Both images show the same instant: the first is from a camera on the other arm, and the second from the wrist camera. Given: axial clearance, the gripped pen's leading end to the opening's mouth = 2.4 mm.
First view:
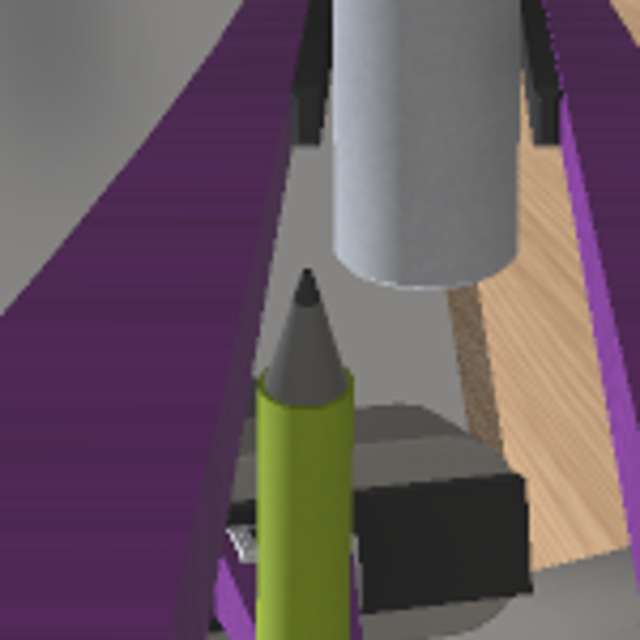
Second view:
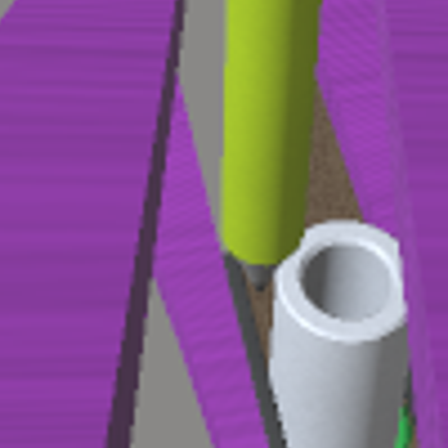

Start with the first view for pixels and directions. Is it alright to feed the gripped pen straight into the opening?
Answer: Not yet. Swing the gripped pen's rear end 4 degrees to the near side, pivoting on its leading end. Move the gripped pen 9.4 mm right and 1.7 mm to the near side. Then guide it straight in.
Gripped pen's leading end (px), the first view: (307, 271)
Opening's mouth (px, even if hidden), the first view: (426, 250)
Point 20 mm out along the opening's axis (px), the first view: (426, 481)
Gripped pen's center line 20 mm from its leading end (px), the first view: (304, 488)
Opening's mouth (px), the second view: (348, 276)
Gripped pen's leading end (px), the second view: (259, 289)
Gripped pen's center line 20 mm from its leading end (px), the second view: (266, 163)
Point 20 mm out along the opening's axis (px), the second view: (363, 141)
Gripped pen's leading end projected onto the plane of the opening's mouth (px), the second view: (258, 304)
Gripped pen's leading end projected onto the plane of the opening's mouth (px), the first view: (307, 243)
